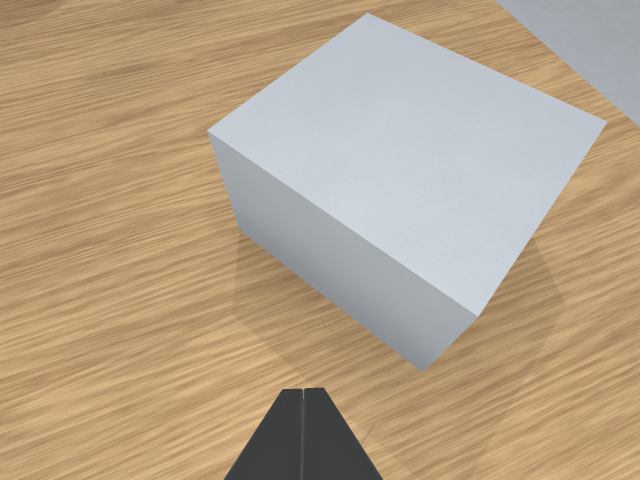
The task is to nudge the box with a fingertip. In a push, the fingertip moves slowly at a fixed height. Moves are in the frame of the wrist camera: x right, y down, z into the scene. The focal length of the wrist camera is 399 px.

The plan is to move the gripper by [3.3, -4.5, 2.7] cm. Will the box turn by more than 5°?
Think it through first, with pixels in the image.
The push goes from [303, 398] to [408, 225].
In the image, it goes mostly up.
The center of mass is at [393, 184]. Projected to the push's height, it's at [398, 167].
The push's line passes right of the center of mass.
Pushing up, right of the center of mass, turns it counterclockwise.
Answer: Yes.

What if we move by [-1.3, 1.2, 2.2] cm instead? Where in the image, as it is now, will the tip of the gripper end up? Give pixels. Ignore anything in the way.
[263, 409]

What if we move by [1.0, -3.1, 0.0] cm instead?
[340, 278]
